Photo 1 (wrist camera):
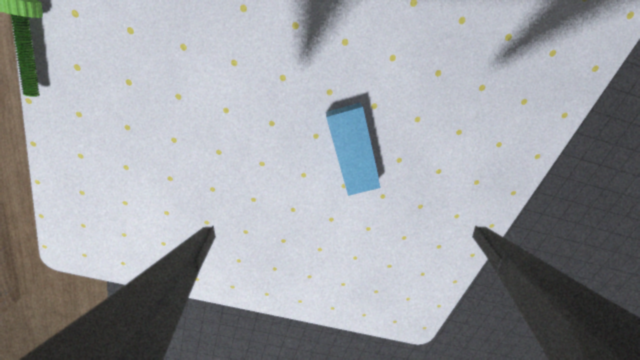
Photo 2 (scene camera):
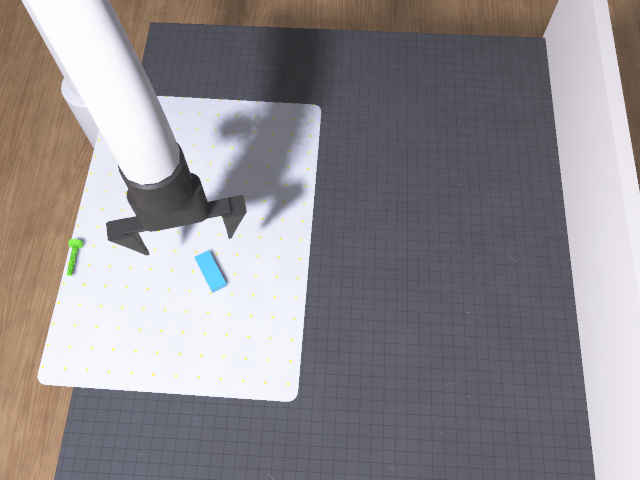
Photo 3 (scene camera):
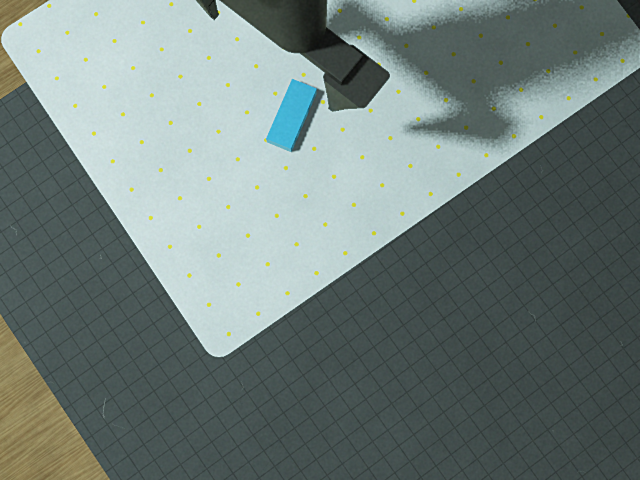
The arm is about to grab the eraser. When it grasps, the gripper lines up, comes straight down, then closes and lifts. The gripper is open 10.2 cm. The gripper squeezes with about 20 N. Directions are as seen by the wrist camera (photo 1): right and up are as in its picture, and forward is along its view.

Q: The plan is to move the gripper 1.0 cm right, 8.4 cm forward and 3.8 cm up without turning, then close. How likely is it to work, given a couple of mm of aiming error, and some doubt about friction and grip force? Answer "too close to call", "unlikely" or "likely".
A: likely

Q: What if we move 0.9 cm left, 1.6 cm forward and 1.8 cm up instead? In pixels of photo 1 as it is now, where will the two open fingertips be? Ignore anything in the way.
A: [206, 185] and [436, 185]

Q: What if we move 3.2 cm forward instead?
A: [236, 220] and [441, 220]

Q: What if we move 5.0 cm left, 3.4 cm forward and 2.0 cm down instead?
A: [138, 259] and [341, 259]
